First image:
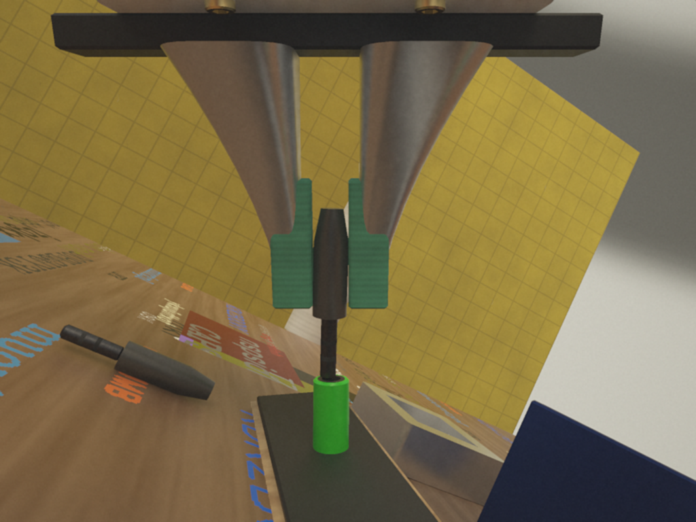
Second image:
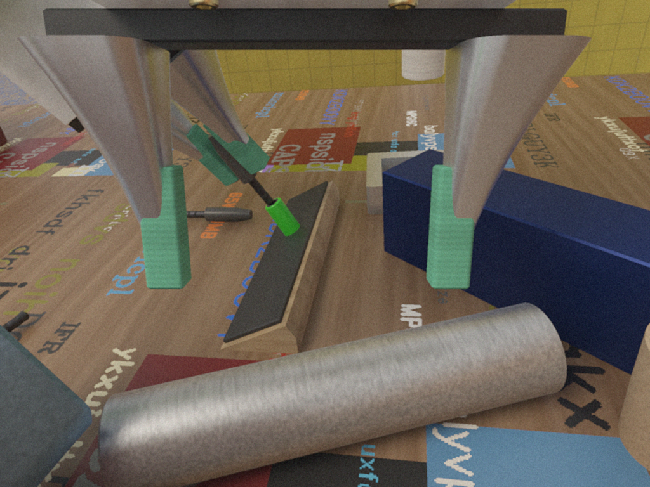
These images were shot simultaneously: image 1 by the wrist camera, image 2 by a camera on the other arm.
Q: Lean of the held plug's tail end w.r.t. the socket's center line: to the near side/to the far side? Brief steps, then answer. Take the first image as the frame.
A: If it were straight, the held plug would be seen about 74° from end-on
It's seen about 67° from end-on
Its tail end leans 74 - 67 = 7° to the near side, so its leading end points to the far side
Answer: Near side

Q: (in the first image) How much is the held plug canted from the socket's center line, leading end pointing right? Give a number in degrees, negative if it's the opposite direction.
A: -1

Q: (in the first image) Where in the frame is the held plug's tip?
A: (327, 377)

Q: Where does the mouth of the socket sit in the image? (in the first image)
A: (331, 378)

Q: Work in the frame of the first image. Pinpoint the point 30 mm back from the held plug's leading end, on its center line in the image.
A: (331, 240)

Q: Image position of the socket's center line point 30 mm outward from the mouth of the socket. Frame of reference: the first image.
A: (331, 240)

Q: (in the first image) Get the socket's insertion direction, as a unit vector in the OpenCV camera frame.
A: [-0.01, 1.00, 0.05]

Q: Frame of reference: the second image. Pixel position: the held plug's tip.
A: (270, 202)

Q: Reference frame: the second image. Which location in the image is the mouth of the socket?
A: (272, 202)

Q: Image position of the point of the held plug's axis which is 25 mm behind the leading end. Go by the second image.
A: (232, 157)

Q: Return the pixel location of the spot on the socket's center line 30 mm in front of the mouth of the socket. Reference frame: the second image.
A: (228, 143)

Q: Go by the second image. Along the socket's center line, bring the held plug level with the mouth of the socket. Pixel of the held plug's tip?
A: (271, 203)

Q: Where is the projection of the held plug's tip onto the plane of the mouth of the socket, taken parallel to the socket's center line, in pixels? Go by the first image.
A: (327, 378)
